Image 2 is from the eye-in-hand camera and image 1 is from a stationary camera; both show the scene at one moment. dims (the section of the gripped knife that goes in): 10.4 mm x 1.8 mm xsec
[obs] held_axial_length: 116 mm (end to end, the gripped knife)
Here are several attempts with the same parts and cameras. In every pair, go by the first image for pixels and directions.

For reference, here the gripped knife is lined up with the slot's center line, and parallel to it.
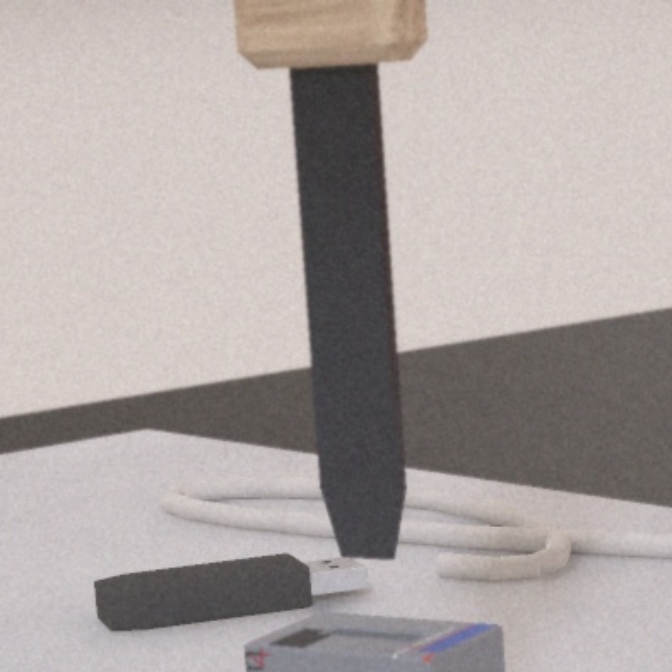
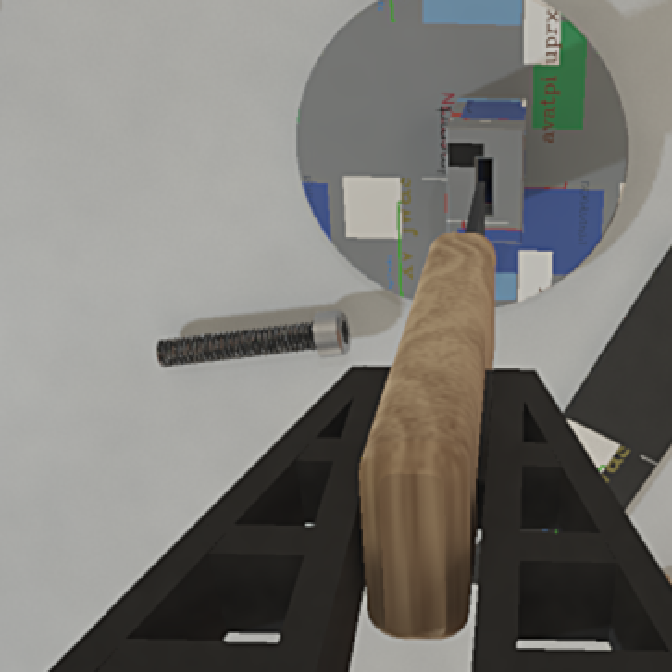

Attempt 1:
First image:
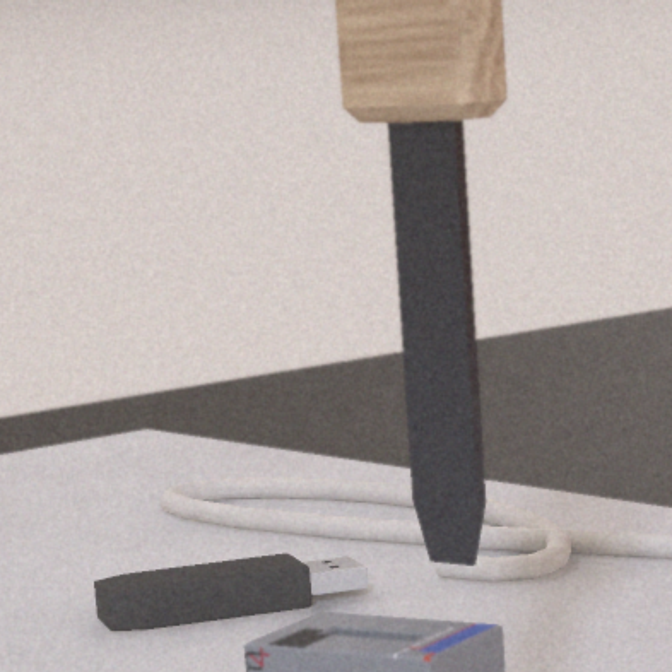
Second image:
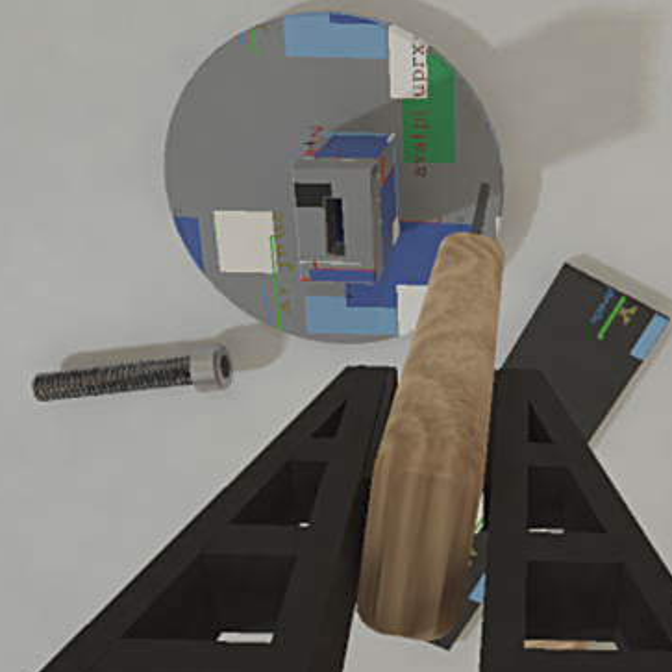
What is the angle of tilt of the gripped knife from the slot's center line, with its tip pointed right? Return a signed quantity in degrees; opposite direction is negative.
0
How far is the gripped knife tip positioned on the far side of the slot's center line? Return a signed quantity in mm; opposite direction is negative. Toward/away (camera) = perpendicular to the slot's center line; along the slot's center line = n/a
29.8
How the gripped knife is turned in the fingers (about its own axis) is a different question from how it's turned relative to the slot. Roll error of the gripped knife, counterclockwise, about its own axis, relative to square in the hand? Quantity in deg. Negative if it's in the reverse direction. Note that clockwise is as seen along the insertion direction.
-9
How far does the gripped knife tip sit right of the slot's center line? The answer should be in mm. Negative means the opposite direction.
10.0
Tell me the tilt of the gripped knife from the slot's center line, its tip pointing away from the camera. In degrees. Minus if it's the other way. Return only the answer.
0
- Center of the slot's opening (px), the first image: (373, 633)
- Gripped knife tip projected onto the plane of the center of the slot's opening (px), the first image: (453, 572)
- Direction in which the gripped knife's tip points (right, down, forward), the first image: [0.06, 0.97, 0.23]
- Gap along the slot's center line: 1.2 mm

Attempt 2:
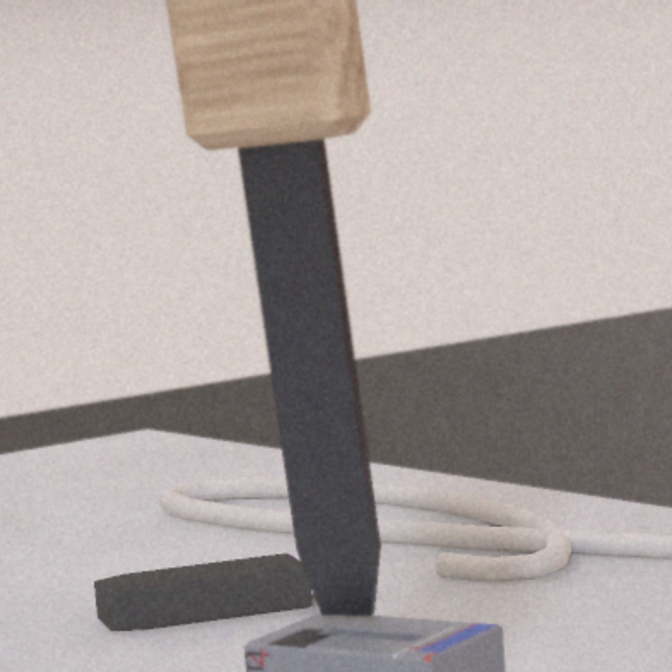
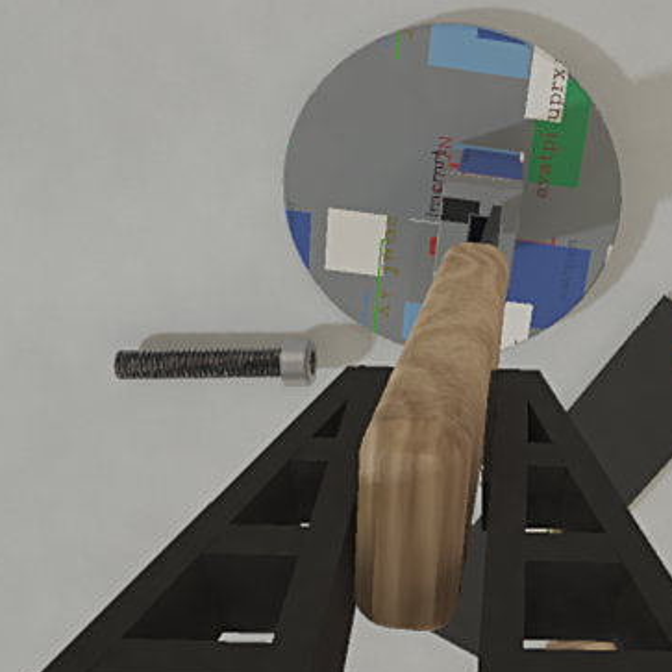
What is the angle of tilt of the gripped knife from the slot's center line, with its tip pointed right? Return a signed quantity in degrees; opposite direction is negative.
4
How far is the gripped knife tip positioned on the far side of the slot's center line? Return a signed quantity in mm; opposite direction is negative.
6.4
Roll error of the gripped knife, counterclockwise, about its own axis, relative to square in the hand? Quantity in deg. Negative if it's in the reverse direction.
-4
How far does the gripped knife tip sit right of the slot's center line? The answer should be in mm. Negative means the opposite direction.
-2.7
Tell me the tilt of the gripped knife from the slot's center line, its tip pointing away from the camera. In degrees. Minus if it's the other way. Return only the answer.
1
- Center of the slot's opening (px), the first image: (373, 633)
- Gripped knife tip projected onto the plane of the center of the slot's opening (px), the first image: (348, 622)
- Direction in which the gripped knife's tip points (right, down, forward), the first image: [0.13, 0.96, 0.24]
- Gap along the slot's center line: 0.9 mm

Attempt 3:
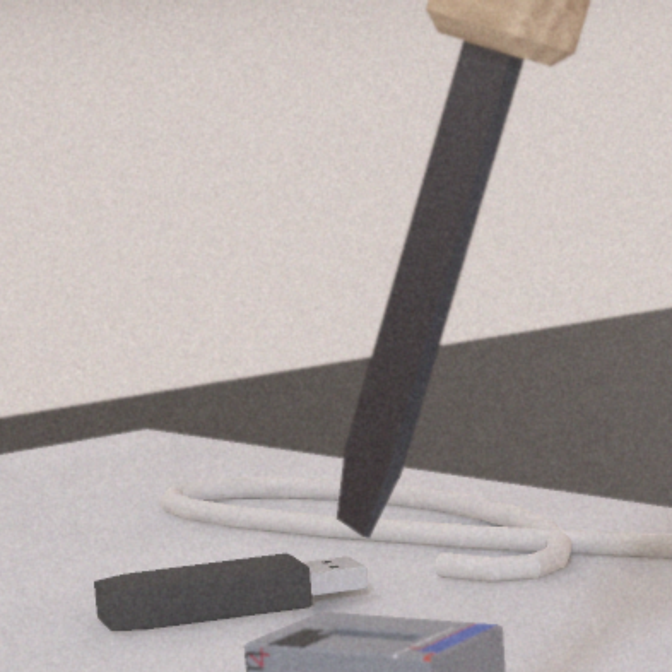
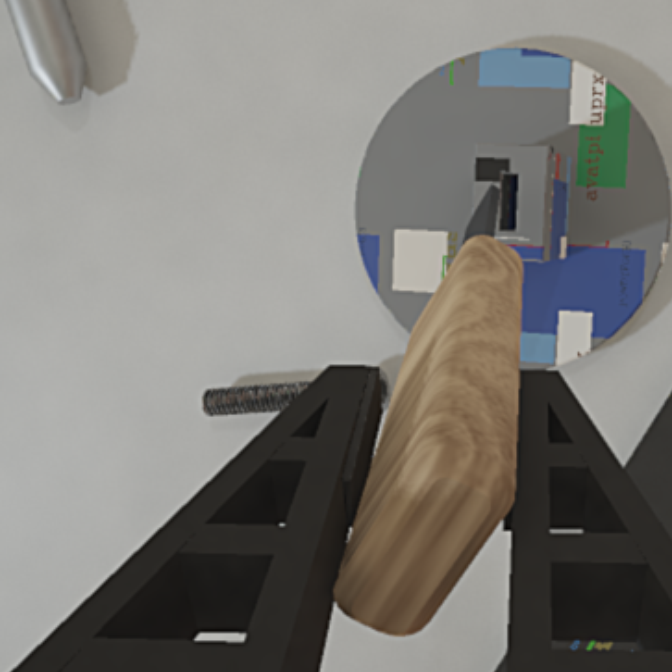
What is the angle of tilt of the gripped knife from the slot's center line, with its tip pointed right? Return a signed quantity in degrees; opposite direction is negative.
-20
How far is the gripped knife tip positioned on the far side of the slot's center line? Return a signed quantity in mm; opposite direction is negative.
-1.8
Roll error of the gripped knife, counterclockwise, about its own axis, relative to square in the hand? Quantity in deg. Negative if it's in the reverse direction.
-30
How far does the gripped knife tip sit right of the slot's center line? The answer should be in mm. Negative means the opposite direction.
-1.5
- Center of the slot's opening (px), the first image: (373, 633)
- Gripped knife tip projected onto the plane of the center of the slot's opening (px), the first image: (360, 637)
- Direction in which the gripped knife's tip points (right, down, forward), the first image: [-0.28, 0.93, 0.22]
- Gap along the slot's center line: 12.7 mm

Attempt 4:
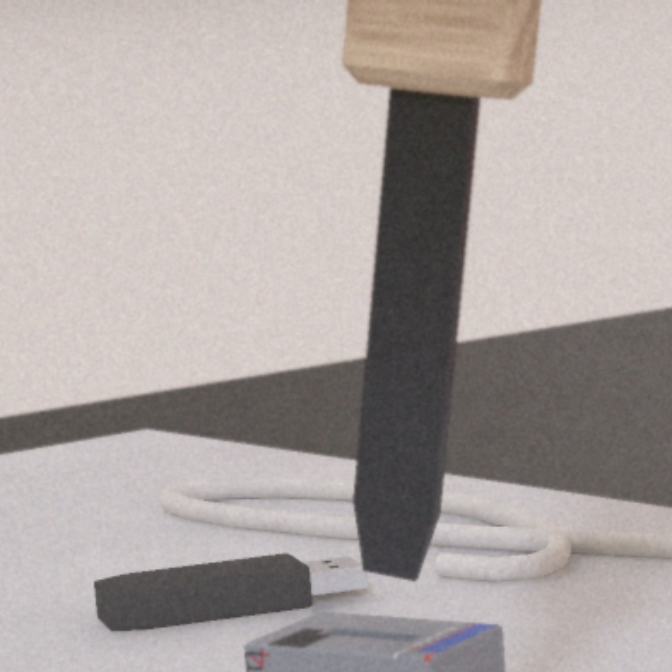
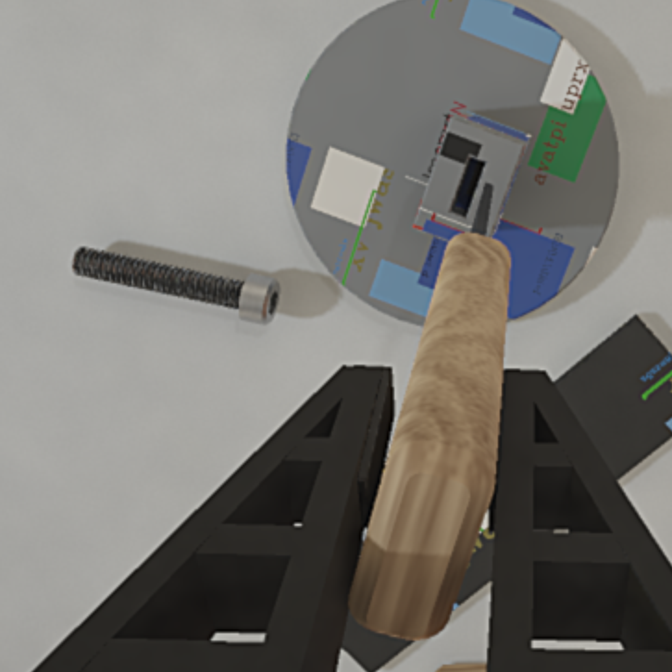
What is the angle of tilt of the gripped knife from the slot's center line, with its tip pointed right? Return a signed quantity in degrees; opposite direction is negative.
-9
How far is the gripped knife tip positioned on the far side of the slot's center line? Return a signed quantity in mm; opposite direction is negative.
3.4
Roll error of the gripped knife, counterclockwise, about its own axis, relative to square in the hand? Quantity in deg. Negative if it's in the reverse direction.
-16
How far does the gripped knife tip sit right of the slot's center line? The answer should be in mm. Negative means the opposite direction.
2.4
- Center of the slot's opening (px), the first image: (373, 633)
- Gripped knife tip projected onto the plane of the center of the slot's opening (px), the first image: (393, 624)
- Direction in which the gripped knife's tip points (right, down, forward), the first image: [-0.09, 0.97, 0.22]
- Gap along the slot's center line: 5.8 mm

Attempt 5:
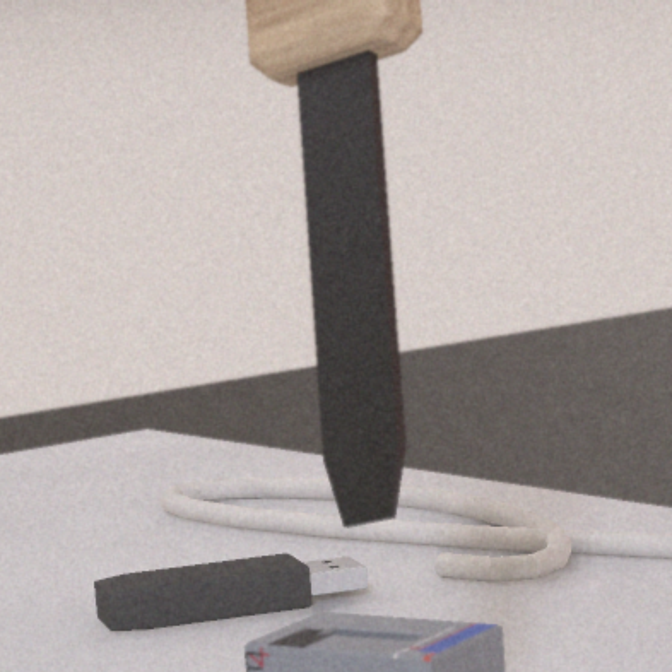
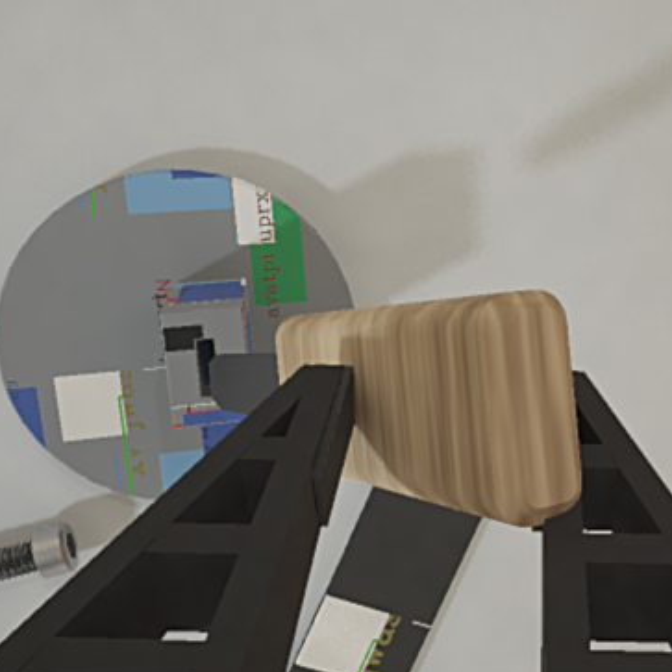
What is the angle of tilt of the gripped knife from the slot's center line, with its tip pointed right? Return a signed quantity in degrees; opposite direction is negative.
0
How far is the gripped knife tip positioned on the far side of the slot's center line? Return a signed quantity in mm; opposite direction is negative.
1.6
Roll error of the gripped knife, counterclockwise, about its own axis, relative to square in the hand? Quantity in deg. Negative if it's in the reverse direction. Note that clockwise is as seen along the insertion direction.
8
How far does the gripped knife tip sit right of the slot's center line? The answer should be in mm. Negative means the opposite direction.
0.4
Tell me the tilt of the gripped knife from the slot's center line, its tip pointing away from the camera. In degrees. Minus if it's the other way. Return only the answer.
-22
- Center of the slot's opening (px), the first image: (373, 633)
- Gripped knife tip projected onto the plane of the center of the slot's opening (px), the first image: (376, 629)
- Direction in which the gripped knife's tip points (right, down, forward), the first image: [0.07, 0.99, -0.15]
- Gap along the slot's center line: 12.5 mm
